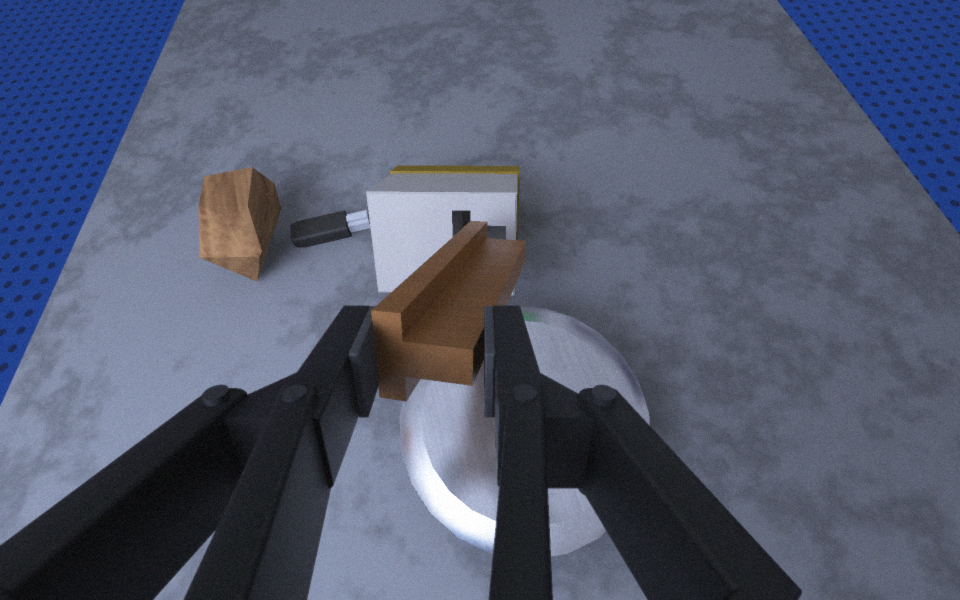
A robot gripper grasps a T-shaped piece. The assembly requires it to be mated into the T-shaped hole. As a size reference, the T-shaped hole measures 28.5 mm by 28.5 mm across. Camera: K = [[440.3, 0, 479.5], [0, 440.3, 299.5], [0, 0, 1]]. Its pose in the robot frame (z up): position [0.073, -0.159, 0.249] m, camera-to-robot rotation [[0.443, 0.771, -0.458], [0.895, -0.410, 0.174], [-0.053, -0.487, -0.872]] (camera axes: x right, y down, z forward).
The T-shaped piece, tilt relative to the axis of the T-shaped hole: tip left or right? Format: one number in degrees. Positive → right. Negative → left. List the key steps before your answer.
Tip at [497, 249]
50 mm back along its center line: [474, 285]
If it were straight, that would be at [492, 293]
The difference has a component of 19.4 px left
At about 2.62 px/mm, that's 19.4 / 2.62 = 7.4 mm
Its back end leans asin(7.4 / 50) = 9° that way, so its tip points right
=> 9

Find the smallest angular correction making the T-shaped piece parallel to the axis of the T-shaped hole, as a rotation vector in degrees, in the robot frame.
[-2, 5, 7]

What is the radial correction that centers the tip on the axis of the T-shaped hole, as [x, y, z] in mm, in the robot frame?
[-4.8, -9.7, -0.9]

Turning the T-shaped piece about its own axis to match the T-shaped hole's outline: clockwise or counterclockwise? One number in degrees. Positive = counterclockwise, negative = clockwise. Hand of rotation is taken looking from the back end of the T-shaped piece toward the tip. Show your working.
Across its tip, its midline runs from [470, 247] to [525, 251]
Matched to the T-shaped hole, that would run from [470, 248] to [525, 251]
So it's rolled about 1° clockwise
=> 1

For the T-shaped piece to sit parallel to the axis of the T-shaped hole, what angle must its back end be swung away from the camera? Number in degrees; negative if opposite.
2

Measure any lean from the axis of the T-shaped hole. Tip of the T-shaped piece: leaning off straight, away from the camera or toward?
Away

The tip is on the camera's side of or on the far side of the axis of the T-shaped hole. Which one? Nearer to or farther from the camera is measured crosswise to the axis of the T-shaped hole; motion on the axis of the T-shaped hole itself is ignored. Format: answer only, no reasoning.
camera's side

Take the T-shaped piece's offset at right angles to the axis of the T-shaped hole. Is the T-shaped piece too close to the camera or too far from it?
Too close

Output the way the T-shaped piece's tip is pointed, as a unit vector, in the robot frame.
[-0.61, 0.51, -0.61]
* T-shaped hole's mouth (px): [479, 236]
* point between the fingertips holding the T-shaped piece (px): [433, 335]
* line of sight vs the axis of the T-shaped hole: 18 degrees
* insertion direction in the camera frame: [0.08, -0.44, 0.90]
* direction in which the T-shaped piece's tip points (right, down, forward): [0.22, -0.37, 0.90]
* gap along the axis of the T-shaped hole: 23.0 mm
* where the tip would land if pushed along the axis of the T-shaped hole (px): [499, 235]
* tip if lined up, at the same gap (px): [475, 251]
